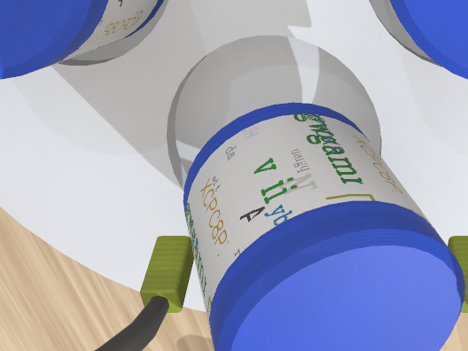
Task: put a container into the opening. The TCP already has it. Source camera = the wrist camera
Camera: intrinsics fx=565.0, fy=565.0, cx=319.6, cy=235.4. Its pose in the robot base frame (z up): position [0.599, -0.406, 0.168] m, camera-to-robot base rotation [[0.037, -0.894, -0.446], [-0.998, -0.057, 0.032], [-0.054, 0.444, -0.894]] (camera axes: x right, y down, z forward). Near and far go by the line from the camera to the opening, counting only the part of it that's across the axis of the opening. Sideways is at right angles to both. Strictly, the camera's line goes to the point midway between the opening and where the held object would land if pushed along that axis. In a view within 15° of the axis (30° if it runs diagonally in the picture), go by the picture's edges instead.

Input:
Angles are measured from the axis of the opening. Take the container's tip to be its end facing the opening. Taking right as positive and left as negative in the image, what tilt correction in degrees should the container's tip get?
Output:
24°
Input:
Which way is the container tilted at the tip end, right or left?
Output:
Left
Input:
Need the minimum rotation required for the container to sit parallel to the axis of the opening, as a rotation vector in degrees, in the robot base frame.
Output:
[-21, 13, 0]
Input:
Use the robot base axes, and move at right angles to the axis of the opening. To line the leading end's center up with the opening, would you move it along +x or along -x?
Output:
+x
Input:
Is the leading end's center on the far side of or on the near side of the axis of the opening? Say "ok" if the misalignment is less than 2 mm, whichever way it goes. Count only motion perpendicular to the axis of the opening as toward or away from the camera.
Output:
far side
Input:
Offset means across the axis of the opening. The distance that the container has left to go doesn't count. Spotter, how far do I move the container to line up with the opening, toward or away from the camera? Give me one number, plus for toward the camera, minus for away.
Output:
+6 mm
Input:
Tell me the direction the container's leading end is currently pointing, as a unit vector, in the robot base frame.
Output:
[0.21, 0.36, -0.91]
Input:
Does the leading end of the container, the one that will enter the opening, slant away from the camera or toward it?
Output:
toward
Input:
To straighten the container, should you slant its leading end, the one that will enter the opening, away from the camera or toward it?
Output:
away
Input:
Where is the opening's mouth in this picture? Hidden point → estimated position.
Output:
[273, 148]
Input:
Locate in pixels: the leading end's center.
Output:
[281, 189]
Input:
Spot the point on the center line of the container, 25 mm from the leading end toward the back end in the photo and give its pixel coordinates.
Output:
[309, 249]
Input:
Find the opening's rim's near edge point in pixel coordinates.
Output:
[310, 43]
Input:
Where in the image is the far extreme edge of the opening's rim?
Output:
[242, 237]
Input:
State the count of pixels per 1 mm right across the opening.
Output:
3.7
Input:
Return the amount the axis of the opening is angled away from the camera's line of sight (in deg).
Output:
19
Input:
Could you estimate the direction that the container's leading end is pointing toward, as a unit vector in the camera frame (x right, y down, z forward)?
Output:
[-0.30, -0.61, 0.73]
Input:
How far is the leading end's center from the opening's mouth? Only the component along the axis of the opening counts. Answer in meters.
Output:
0.010 m
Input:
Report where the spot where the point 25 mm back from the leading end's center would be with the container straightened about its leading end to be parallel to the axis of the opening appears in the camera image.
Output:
[268, 231]
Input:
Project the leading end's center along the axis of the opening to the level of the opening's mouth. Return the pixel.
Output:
[286, 176]
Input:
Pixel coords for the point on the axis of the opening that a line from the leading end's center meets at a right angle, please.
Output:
[268, 160]
